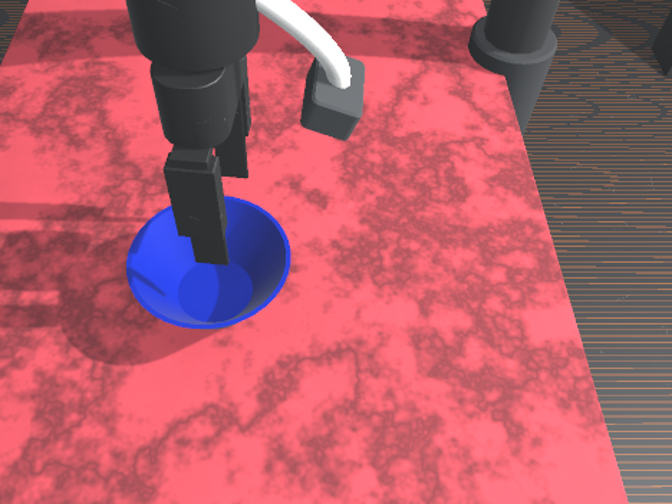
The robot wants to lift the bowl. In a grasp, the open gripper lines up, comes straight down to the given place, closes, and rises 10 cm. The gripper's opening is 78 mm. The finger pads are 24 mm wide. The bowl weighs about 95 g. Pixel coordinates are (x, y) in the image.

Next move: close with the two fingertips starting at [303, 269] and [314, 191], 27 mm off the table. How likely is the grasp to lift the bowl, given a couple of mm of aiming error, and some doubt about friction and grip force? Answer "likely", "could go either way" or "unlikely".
unlikely
